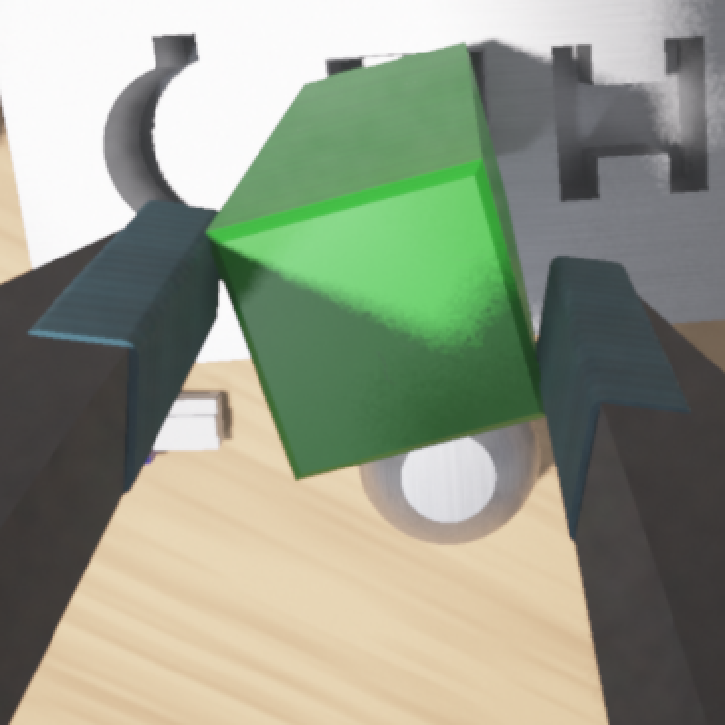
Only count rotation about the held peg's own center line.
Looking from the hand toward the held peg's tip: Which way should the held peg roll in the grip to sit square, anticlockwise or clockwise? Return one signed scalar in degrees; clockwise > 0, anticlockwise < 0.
23
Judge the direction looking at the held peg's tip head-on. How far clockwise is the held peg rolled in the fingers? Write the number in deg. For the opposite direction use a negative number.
23
